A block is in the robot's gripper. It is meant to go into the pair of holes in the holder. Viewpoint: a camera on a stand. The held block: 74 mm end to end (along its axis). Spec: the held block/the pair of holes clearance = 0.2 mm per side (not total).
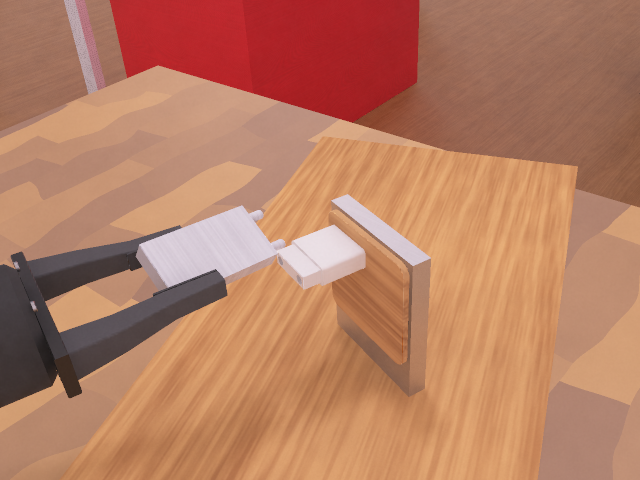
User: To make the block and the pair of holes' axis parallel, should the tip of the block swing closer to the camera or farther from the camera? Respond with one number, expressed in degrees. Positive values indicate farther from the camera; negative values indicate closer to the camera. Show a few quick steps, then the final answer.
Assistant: If it were straight, the block would be seen about 70° from end-on
It's seen about 56° from end-on
Its back end leans 70 - 56 = 14° closer to the camera, so its tip points farther from the camera
Final answer: -14
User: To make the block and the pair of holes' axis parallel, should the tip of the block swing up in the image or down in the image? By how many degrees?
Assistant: Down, 2 degrees
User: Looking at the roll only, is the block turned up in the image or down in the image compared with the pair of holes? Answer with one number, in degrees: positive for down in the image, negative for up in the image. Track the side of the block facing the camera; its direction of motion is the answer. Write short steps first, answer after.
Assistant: Across its tip, its midline runs from [258, 210] to [285, 246]
Matched to the pair of holes, that would run from [256, 219] to [287, 237]
So it's rolled about 29° down in the image
Final answer: 29
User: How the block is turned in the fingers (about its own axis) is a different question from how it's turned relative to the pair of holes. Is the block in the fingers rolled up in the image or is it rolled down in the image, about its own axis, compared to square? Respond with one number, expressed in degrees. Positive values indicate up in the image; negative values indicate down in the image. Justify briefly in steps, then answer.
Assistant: Across its tip, its midline runs from [258, 210] to [285, 246]
Square in the fingers, that would run from [256, 219] to [287, 237]
So it's rolled about 28° down in the image
Final answer: -28
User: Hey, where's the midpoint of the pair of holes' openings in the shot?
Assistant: [289, 270]
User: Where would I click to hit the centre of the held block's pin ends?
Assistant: [271, 228]
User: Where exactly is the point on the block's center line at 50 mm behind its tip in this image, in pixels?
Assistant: [196, 259]
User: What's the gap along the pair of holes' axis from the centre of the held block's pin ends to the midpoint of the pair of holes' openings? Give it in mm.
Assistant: 2.0 mm
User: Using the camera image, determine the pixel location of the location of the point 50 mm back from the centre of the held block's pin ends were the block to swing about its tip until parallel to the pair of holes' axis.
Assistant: [187, 260]
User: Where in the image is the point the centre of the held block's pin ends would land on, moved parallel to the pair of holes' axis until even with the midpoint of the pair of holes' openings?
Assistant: [275, 227]
